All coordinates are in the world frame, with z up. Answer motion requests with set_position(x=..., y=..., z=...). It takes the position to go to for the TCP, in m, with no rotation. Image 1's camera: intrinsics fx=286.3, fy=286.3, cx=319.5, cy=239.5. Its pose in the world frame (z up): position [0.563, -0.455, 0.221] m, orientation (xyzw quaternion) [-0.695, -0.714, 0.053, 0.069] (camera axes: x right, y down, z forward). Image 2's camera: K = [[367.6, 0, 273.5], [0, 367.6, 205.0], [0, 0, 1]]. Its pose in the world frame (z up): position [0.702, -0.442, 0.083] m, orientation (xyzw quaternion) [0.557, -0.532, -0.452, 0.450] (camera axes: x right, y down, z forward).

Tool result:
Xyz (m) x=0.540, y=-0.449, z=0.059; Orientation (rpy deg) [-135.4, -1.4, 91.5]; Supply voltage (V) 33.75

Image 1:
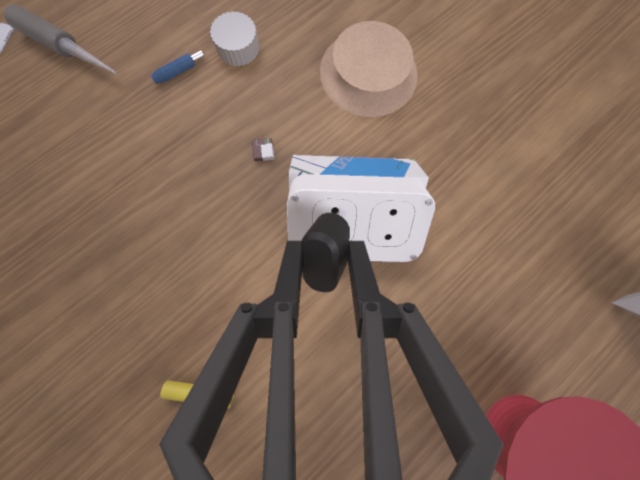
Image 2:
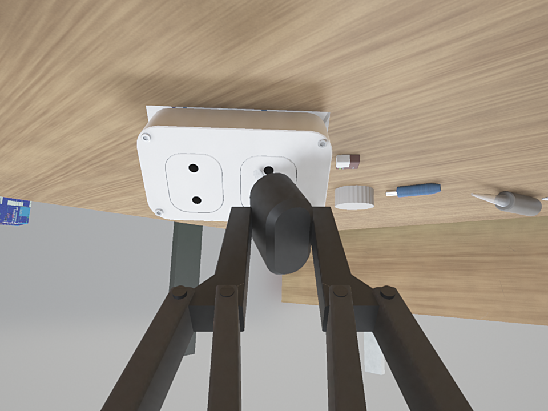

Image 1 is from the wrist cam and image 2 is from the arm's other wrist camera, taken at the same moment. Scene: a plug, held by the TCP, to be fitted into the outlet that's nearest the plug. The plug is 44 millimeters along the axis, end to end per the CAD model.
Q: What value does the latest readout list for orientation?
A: [-135.4, -1.4, 91.5]
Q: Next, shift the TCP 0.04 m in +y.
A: set_position(x=0.540, y=-0.409, z=0.059)
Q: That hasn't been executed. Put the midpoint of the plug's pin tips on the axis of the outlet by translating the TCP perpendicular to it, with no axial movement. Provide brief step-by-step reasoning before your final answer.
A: Now at x=0.540, y=-0.449, z=0.059
Move by x=0.000, y=-0.005, z=0.000
x: 0.540 + 0.000 = 0.540
y: -0.449 - 0.005 = -0.454
z: 0.059 + 0.000 = 0.059
Answer: set_position(x=0.540, y=-0.454, z=0.059)
